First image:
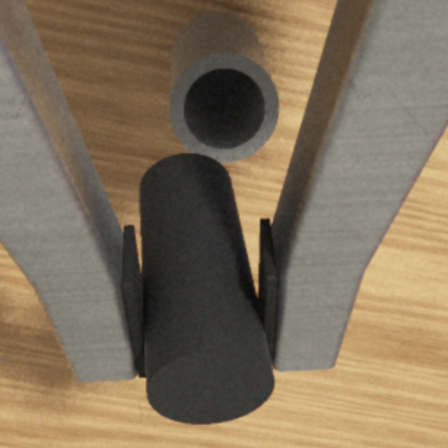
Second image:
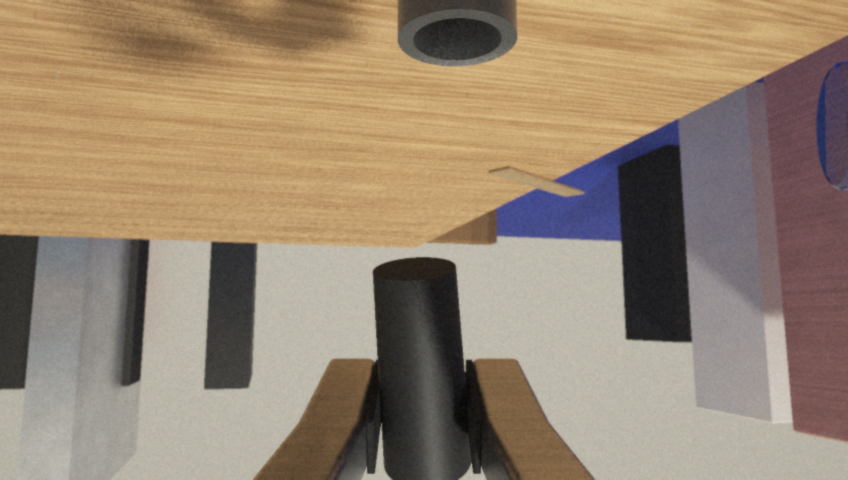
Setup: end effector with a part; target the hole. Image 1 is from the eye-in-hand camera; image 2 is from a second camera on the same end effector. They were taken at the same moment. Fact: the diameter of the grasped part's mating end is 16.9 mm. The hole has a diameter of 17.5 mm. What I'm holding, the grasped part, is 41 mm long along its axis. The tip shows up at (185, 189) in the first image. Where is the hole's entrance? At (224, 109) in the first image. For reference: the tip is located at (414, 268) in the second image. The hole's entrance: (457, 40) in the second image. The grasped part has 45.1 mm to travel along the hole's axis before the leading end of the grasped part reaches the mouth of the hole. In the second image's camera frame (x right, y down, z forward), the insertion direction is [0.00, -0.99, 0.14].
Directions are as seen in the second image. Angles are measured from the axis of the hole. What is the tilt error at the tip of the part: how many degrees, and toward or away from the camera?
21° toward the camera
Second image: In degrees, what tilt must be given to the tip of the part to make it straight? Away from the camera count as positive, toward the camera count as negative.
+21°
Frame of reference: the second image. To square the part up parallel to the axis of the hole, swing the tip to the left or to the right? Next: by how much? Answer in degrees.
3° right
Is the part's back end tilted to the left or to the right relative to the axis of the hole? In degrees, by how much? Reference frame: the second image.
3° right
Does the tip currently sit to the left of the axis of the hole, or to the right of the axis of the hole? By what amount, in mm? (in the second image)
8 mm left
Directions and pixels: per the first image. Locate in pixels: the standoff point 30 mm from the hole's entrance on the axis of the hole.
(231, 156)
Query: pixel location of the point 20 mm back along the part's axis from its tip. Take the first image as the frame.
(196, 277)
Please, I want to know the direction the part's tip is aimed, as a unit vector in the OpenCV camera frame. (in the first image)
[-0.11, -0.77, 0.62]
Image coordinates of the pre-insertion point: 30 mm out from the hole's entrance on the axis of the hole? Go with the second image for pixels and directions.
(458, 189)
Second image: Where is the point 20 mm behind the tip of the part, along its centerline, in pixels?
(421, 366)
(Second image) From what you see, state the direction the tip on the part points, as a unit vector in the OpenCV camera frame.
[-0.06, -0.97, -0.23]
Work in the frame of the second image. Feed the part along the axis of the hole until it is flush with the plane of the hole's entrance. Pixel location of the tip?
(414, 41)
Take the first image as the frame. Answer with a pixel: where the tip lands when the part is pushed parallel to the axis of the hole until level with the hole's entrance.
(185, 112)
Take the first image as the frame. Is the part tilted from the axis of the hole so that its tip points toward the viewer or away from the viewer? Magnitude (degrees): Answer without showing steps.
21° toward
